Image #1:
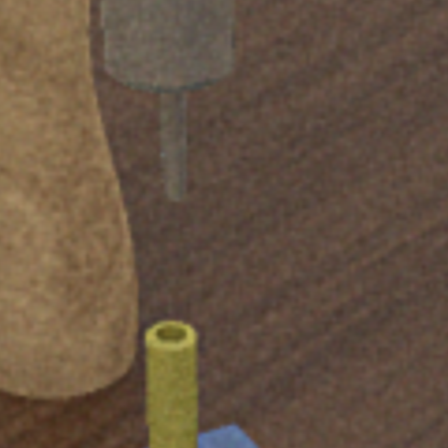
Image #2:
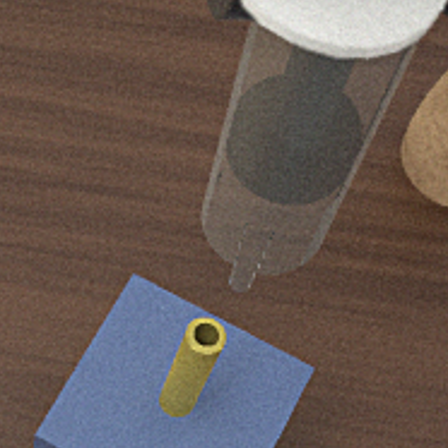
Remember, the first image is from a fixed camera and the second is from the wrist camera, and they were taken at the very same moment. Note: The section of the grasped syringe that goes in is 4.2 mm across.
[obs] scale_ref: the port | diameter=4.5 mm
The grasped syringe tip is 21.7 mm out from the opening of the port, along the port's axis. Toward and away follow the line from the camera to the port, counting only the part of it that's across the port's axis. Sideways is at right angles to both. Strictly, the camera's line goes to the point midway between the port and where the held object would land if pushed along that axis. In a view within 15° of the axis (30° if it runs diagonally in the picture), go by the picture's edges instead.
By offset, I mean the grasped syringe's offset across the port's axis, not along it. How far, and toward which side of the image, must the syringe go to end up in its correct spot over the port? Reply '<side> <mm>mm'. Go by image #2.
left 1mm
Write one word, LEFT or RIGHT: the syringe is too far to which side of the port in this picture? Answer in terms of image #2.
RIGHT
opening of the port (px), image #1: (171, 333)
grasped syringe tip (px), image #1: (176, 194)
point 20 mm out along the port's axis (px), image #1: (168, 208)
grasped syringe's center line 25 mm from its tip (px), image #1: (169, 30)
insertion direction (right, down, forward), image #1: [-0.02, 0.80, 0.60]
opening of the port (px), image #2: (206, 334)
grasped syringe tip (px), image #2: (240, 282)
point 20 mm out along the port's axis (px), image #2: (228, 285)
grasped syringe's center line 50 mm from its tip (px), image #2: (307, 98)
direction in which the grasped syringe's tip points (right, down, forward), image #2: [0.04, 0.44, 0.90]
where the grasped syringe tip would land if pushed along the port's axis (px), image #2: (214, 336)
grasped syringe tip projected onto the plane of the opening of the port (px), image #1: (178, 329)
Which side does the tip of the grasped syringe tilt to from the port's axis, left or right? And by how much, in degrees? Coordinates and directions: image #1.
right, 1°
